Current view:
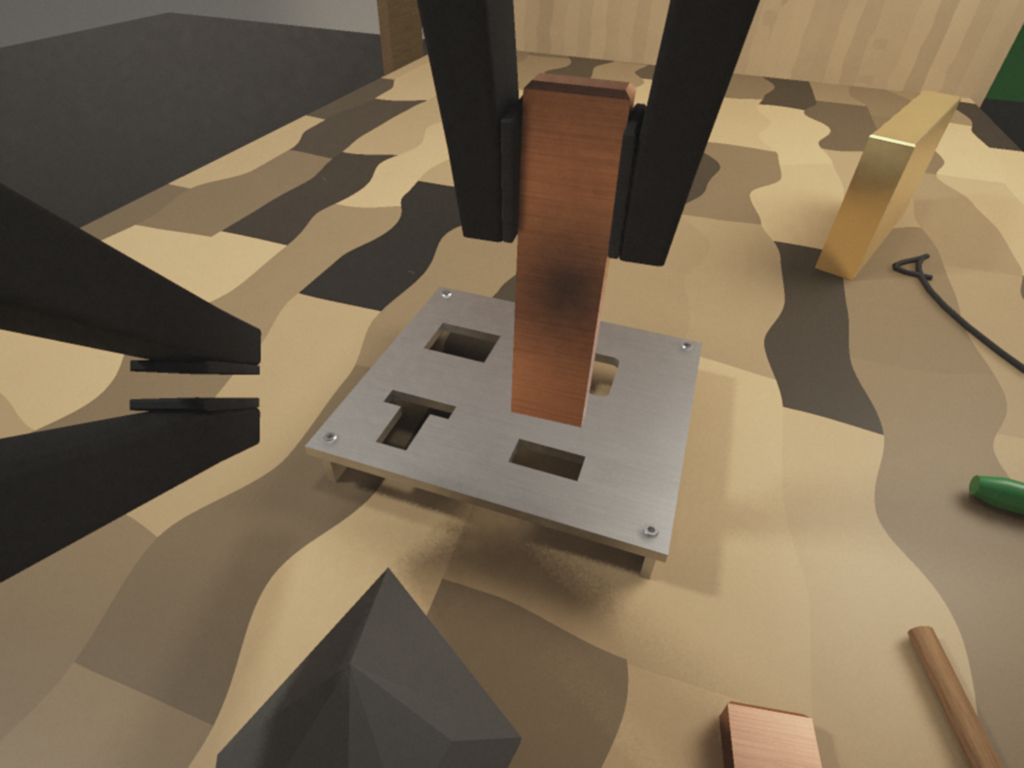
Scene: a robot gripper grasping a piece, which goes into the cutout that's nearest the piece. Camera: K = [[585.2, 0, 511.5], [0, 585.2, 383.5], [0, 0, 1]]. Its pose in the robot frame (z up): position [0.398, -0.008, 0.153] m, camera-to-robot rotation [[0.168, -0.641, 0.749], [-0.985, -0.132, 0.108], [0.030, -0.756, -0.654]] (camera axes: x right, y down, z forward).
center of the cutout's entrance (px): (547, 459)
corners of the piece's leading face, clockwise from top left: (521, 400), (581, 413), (577, 426), (516, 413)
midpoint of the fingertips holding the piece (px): (567, 233)
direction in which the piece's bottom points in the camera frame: [-0.03, 0.76, 0.65]
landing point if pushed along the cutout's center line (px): (542, 475)

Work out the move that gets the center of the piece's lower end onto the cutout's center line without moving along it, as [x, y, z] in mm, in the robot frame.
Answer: [6.8, -0.5, 0.0]

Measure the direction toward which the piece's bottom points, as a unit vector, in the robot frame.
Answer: [0.00, 0.00, -1.00]

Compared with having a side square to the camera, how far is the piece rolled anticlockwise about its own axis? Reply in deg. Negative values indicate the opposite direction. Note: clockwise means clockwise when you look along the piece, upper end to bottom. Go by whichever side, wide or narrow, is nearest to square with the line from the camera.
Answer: -10

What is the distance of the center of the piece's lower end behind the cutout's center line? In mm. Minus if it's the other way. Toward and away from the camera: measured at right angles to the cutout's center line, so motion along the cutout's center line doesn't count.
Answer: -6.8

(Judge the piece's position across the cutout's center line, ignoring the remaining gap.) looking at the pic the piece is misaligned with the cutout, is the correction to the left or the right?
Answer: to the right

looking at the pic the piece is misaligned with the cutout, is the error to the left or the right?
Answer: to the left

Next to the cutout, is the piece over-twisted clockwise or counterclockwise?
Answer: counterclockwise

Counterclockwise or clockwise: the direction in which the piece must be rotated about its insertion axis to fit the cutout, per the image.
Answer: clockwise

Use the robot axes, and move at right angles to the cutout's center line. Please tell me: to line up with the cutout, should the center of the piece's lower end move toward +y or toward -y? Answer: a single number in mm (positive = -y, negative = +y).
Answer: +0.5

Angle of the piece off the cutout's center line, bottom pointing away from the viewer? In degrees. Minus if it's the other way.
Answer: 0
